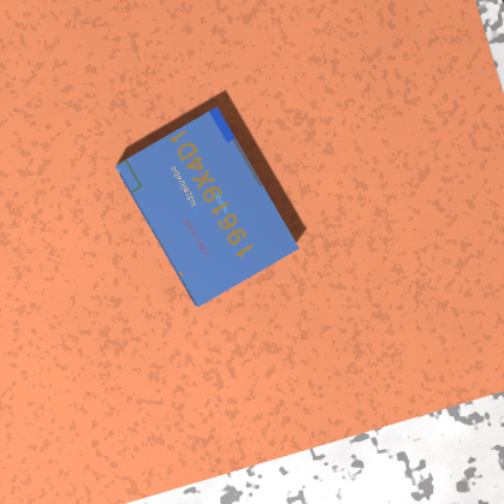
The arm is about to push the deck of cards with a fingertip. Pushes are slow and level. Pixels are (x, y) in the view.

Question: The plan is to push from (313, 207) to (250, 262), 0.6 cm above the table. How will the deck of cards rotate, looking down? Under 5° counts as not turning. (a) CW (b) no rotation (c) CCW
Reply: a
